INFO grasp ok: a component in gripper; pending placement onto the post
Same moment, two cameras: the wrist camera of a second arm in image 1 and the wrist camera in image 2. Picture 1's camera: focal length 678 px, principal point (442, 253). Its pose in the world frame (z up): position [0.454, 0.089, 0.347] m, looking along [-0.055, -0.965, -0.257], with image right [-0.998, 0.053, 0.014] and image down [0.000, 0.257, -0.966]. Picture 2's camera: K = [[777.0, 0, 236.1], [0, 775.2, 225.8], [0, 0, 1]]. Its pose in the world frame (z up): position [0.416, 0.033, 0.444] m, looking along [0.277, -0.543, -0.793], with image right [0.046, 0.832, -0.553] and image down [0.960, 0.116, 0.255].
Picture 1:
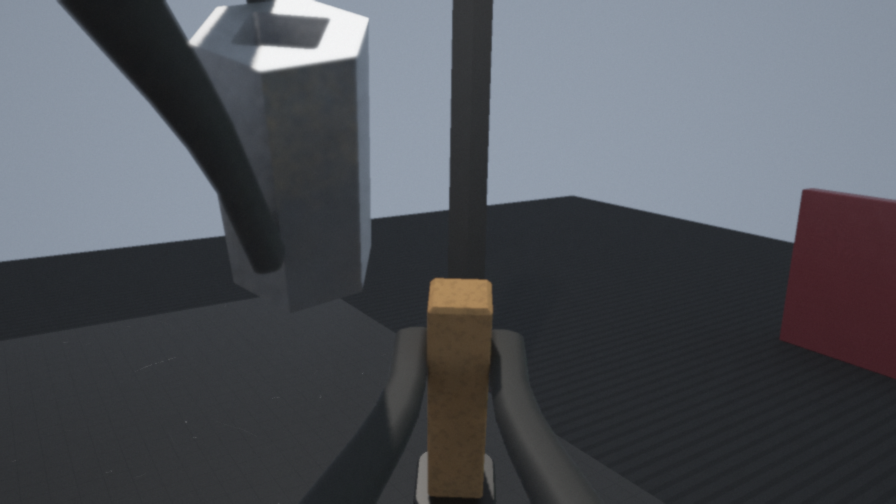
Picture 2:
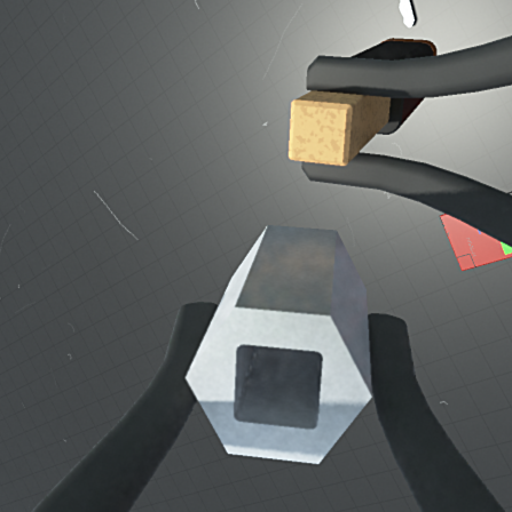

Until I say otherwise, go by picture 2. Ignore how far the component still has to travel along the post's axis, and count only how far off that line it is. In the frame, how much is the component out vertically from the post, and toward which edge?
31.3 mm, toward the bottom edge
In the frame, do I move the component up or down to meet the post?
up
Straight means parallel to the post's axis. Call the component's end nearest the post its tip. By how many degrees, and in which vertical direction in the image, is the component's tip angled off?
3° down
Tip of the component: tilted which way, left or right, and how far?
12° to the left
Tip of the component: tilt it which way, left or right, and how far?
12° to the right
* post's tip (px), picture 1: (460, 292)
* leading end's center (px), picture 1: (305, 264)
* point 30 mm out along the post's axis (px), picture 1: (464, 151)
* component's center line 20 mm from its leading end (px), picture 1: (297, 181)
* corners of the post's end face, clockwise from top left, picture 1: (435, 278), (486, 279), (487, 308), (432, 306)
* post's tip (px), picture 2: (318, 133)
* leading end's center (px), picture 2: (298, 283)
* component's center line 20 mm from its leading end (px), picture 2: (291, 318)
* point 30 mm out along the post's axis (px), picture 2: (275, 166)
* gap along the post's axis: 5.1 mm
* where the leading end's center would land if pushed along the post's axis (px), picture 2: (304, 275)
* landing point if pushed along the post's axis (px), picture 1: (307, 285)
